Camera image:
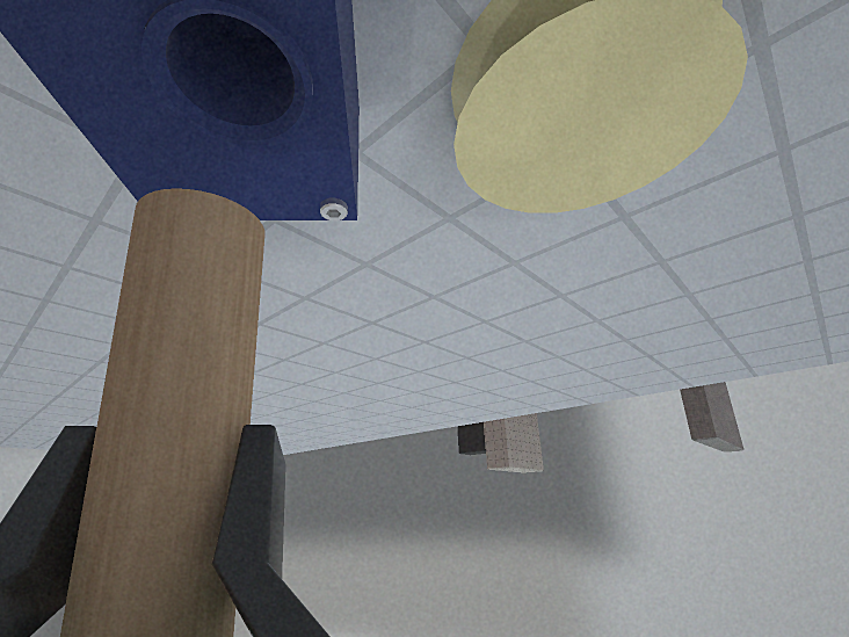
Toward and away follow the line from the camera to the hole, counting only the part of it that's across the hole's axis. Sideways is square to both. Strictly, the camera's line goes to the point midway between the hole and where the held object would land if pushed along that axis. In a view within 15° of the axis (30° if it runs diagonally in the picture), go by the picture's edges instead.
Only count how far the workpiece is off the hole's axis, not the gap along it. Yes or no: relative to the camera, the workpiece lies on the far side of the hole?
Yes
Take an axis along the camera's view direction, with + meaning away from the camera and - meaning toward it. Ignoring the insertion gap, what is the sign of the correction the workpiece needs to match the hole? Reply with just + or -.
-
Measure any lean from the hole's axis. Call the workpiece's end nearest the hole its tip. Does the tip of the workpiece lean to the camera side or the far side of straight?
It leans to the camera side, by 3°.
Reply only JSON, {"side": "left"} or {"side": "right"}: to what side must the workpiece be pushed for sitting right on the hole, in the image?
{"side": "right"}
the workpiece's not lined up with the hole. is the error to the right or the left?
to the left
